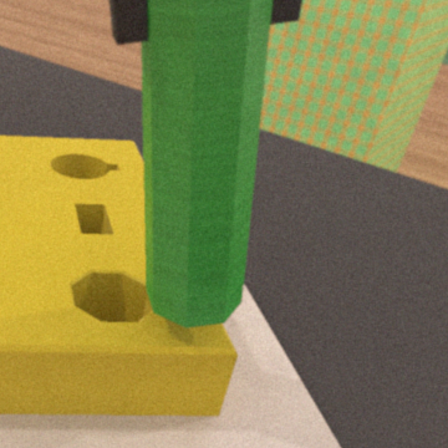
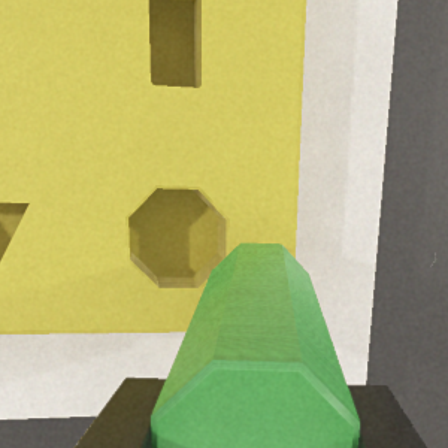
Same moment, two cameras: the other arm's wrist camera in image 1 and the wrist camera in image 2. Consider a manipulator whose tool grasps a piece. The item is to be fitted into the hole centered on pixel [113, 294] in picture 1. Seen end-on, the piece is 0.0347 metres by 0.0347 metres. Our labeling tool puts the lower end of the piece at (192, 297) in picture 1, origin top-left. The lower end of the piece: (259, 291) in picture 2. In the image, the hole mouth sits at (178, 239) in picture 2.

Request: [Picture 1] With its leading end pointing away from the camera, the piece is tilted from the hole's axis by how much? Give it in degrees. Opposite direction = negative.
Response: 6.5
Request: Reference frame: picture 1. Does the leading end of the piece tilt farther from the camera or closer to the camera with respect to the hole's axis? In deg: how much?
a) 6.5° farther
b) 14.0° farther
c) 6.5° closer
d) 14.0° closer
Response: a
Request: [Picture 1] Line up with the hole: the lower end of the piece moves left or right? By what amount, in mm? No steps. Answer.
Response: left, 32.1 mm
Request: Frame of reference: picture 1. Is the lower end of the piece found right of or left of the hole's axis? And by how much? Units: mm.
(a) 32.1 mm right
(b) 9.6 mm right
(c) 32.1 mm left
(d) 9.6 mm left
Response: a
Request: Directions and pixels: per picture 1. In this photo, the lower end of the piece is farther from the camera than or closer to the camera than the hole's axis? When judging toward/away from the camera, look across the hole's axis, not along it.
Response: closer
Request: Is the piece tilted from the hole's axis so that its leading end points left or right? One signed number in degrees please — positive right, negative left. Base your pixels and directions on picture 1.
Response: 8.9
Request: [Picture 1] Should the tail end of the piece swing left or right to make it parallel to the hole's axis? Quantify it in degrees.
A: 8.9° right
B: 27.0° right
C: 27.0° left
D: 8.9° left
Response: A
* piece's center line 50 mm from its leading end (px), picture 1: (196, 192)
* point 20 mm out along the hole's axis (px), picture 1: (119, 256)
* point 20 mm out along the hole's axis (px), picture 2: (182, 245)
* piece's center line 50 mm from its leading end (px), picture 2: (258, 328)
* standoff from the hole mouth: 11.9 mm
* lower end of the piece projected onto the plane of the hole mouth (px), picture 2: (254, 286)
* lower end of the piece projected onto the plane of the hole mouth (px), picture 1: (186, 320)
